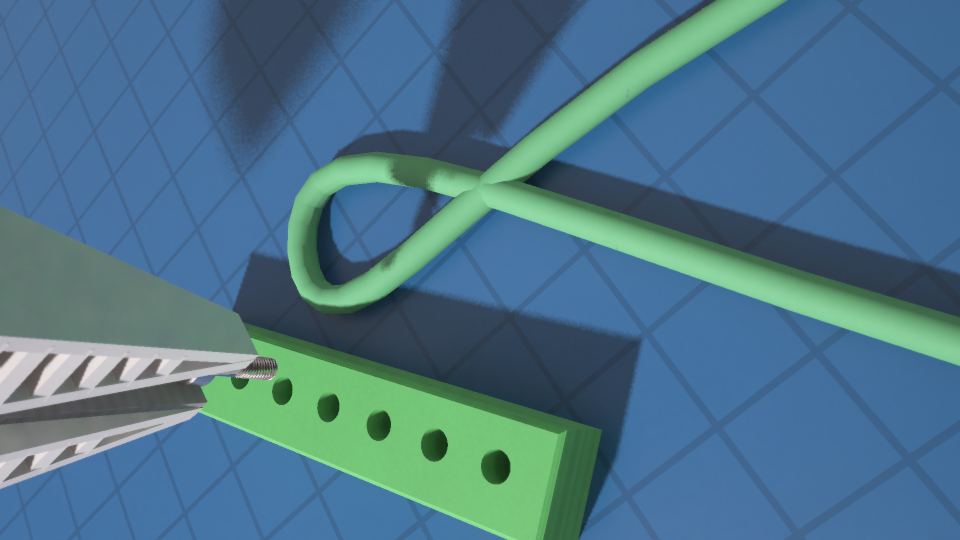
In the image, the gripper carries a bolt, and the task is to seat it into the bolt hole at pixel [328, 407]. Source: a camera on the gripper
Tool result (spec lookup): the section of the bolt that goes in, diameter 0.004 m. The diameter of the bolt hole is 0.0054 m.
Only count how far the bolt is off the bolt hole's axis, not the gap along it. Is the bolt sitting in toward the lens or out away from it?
out
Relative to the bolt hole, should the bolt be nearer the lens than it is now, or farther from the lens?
Nearer
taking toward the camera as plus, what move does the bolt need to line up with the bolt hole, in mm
+4 mm
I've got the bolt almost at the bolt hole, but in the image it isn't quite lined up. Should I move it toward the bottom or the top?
bottom
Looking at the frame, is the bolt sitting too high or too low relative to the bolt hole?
Too high
